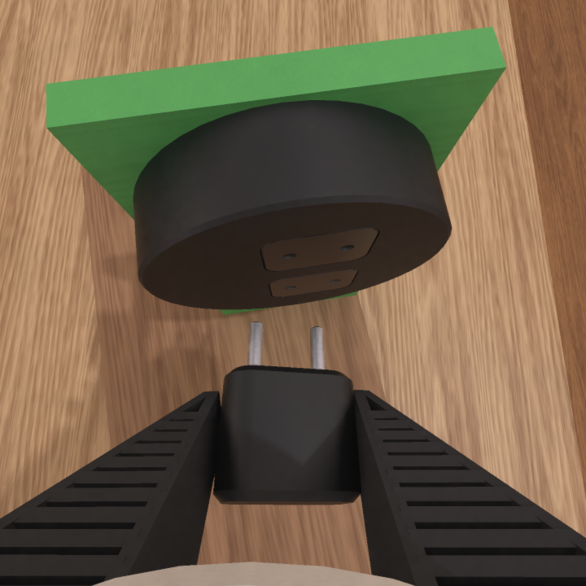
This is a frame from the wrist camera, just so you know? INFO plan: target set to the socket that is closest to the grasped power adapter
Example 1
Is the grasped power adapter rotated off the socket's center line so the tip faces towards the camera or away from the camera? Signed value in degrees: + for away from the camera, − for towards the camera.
17
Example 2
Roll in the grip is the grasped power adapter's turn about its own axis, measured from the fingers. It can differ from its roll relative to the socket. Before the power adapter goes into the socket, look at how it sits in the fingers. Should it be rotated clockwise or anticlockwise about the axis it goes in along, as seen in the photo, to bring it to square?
It should be rotated anticlockwise.
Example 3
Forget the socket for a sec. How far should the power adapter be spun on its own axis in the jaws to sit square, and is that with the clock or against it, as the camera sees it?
12 degrees against the clock
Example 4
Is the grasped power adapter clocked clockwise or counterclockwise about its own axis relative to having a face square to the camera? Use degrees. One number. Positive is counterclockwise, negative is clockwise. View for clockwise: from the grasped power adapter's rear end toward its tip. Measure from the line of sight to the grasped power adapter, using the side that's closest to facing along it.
-9
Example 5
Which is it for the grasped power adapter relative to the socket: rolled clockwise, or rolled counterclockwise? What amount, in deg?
12 degrees clockwise
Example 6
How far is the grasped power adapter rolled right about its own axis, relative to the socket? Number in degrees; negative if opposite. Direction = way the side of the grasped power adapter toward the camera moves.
12
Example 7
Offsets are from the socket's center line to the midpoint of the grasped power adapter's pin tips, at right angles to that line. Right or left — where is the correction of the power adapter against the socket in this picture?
Right
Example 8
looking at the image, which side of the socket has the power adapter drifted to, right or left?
left
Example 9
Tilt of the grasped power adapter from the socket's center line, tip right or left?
right
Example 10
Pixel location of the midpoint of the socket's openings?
(318, 252)
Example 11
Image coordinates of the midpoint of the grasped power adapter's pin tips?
(287, 326)
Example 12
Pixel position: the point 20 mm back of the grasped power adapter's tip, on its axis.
(286, 389)
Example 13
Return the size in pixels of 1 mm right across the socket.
3.1
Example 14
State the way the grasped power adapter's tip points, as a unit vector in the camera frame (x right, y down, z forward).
[0.00, -0.86, 0.50]
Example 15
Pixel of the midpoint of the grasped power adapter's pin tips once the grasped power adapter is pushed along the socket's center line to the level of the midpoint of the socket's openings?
(276, 259)
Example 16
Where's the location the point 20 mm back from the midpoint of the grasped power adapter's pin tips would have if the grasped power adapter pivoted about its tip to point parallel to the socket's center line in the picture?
(296, 391)
